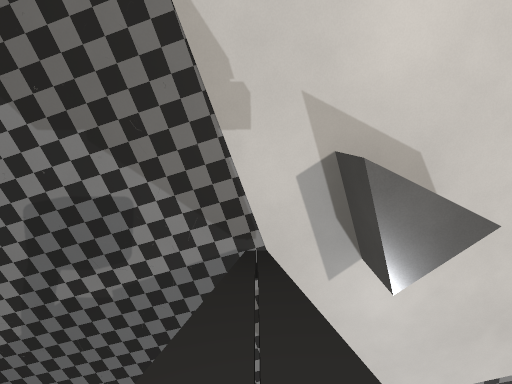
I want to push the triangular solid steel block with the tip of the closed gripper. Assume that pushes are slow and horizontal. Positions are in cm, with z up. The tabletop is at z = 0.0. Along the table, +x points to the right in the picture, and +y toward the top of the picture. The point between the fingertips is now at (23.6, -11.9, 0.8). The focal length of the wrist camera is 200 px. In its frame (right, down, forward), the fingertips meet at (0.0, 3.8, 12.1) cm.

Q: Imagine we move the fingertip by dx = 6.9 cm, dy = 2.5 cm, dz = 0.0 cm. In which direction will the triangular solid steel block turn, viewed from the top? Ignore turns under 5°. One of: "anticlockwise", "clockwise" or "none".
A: none

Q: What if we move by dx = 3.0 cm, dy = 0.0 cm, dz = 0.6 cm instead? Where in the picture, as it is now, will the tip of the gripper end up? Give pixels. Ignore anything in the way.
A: (307, 259)
